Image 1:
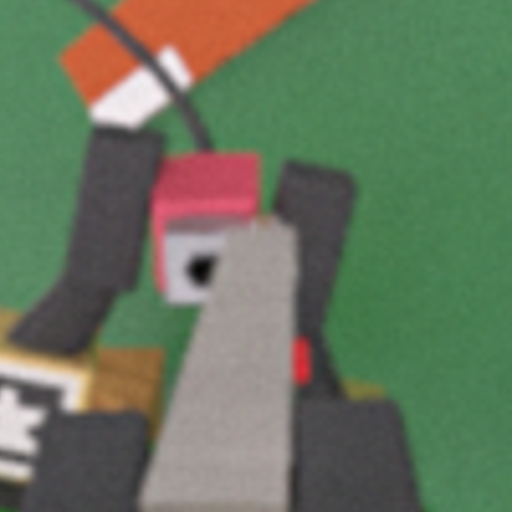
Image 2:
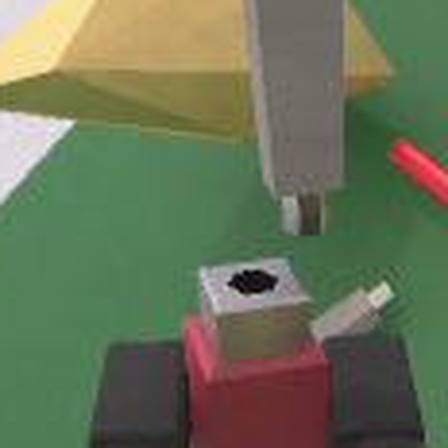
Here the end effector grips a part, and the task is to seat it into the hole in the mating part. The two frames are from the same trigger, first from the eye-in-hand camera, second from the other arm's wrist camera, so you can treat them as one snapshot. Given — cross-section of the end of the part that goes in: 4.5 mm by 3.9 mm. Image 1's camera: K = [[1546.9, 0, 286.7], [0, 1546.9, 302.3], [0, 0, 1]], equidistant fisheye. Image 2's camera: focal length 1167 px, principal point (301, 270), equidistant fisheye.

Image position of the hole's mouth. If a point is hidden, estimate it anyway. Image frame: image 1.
(205, 270)

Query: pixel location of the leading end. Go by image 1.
(265, 231)

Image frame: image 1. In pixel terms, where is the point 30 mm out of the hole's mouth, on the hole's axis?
(194, 397)

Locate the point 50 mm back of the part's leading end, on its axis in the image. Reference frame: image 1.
(227, 467)

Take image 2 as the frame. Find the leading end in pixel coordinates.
(305, 227)

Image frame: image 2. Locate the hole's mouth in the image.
(253, 281)

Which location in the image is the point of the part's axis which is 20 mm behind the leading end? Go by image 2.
(294, 44)

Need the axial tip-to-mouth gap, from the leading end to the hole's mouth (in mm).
2.2 mm

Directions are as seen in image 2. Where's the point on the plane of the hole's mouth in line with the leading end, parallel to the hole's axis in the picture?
(305, 246)

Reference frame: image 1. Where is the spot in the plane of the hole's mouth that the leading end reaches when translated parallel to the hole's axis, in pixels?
(265, 223)

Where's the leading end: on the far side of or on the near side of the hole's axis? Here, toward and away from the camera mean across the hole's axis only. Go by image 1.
Near side

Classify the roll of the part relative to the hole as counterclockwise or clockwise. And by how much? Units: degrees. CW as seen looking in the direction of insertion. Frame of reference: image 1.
Unclear from this view: somewhere between 10.0 degrees clockwise and 23.0 degrees counterclockwise. I'd look again from closer, or from another side.

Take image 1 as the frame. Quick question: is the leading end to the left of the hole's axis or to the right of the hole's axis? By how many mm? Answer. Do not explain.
Right, 6.5 mm

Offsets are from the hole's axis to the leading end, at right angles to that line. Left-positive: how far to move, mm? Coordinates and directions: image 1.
6.5 mm

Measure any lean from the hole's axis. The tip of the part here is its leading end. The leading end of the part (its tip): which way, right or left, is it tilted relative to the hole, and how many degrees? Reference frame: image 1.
Right, 3.5°

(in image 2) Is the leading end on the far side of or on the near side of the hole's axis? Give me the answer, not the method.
Far side

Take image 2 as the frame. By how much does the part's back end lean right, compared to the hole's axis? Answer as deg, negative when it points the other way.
-3.4

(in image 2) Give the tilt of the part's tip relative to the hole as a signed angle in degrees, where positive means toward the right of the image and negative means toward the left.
+3.4°
